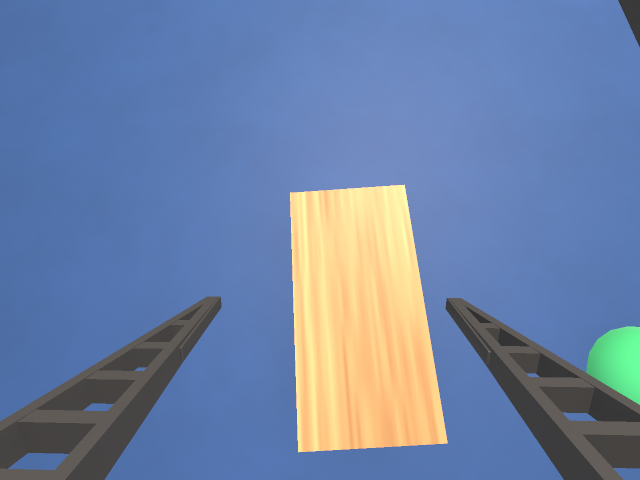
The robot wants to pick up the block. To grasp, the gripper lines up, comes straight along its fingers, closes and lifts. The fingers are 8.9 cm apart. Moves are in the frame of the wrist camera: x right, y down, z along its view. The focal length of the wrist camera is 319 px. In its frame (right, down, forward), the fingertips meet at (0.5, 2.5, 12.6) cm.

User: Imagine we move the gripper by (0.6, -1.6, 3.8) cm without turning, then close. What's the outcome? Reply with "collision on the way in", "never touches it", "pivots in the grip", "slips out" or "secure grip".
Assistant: secure grip

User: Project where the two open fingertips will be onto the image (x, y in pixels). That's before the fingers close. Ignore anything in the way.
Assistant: (255, 256) and (428, 256)

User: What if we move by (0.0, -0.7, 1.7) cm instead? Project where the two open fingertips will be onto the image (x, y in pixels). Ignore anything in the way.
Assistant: (232, 278) and (431, 279)

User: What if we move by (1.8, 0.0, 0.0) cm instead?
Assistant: (266, 301) and (492, 303)

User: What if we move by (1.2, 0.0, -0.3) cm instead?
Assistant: (250, 303) and (481, 305)

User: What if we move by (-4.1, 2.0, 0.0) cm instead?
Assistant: (119, 350) and (341, 353)
